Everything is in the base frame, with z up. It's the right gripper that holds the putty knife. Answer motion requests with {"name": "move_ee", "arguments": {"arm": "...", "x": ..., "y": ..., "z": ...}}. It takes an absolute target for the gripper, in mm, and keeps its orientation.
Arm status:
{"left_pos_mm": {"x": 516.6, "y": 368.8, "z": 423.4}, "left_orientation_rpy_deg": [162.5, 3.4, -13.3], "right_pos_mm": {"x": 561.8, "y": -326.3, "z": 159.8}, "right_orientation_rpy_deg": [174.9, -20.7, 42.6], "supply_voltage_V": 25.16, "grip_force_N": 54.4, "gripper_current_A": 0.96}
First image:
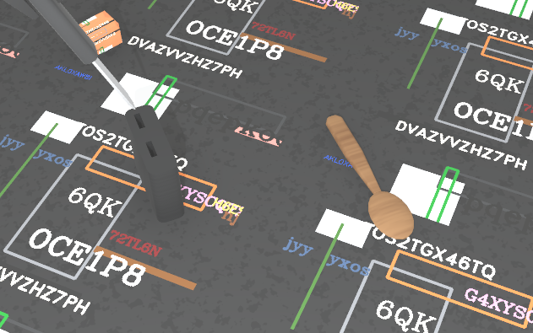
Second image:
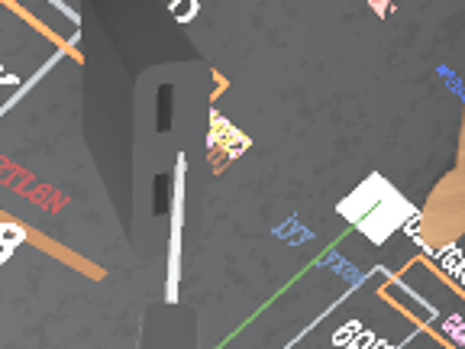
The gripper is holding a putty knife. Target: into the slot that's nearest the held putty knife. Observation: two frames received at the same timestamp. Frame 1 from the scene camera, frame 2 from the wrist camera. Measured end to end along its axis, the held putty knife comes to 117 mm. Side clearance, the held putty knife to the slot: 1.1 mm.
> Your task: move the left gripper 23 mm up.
{"name": "move_ee", "arguments": {"arm": "left", "x": 516.6, "y": 368.8, "z": 446.4}}
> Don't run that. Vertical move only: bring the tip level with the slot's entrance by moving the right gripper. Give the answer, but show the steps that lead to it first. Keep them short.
Now at {"x": 561.8, "y": -326.3, "z": 159.8}
Move by {"x": 0.0, "y": 0.0, "z": -18.4}
x: 561.8 + 0.0 = 561.8
y: -326.3 + 0.0 = -326.3
z: 159.8 - 18.4 = 141.4
=> {"name": "move_ee", "arguments": {"arm": "right", "x": 561.8, "y": -326.3, "z": 141.4}}
